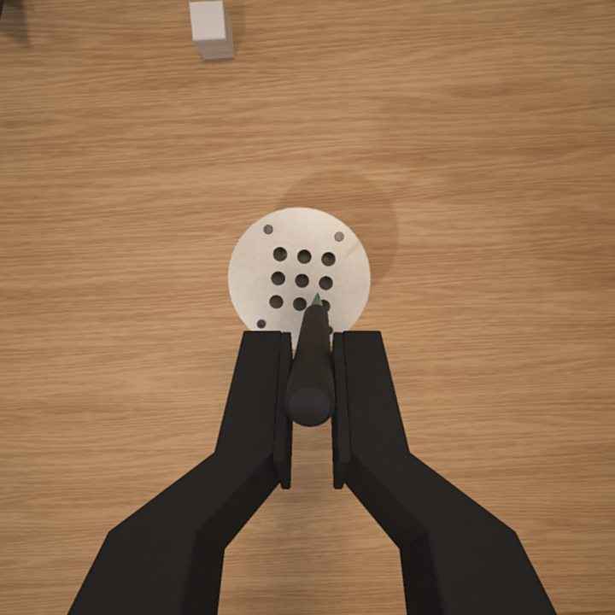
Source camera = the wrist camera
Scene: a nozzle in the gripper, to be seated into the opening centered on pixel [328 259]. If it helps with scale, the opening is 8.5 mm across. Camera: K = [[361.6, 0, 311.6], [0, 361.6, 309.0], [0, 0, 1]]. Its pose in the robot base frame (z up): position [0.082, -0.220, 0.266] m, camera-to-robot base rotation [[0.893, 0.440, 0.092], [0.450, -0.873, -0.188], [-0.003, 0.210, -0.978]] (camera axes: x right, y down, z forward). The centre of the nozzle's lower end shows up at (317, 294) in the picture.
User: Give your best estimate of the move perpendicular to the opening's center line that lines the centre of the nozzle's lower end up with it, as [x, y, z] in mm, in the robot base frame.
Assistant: [-0.7, 16.3, 0.0]

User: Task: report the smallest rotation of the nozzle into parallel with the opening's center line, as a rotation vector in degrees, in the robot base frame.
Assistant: [0, 1, 0]

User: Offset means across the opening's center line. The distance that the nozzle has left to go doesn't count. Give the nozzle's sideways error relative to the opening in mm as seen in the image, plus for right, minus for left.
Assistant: -6.7 mm

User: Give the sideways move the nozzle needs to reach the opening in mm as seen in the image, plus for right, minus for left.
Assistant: +6.7 mm

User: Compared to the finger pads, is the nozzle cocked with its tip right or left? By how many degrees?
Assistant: right, 1.5°

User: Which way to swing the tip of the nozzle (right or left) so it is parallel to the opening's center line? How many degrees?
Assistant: left, 1.3°

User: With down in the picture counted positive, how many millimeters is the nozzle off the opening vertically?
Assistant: 14.8 mm

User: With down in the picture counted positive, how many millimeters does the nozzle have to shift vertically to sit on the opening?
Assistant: -14.8 mm

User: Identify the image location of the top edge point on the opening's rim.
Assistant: (328, 251)

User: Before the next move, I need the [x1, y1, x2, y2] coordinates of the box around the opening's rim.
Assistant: [321, 251, 335, 266]

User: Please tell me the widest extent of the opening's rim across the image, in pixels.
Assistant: 15 px

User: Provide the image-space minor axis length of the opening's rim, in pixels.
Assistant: 15 px

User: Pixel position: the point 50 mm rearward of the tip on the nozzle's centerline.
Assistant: (315, 316)

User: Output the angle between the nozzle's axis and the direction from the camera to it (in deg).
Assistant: 9.3°

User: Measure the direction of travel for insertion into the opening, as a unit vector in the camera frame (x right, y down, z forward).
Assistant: [0.00, -0.21, 0.98]

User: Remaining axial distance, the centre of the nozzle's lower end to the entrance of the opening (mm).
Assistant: Unclear when looking along the axis: roughly 30 to 52 mm. A side view would help.

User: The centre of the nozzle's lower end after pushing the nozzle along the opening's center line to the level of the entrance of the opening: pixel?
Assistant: (316, 284)
